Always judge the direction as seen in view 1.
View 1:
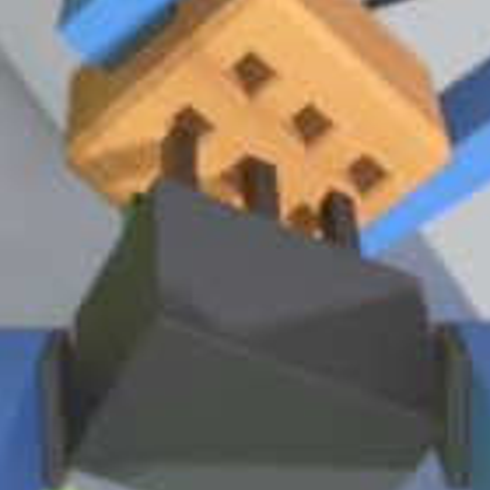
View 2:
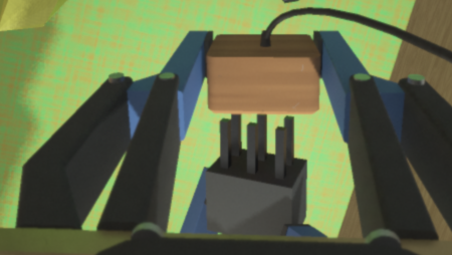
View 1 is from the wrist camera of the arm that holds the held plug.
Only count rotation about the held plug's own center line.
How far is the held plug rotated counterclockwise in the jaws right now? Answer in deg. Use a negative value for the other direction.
-29
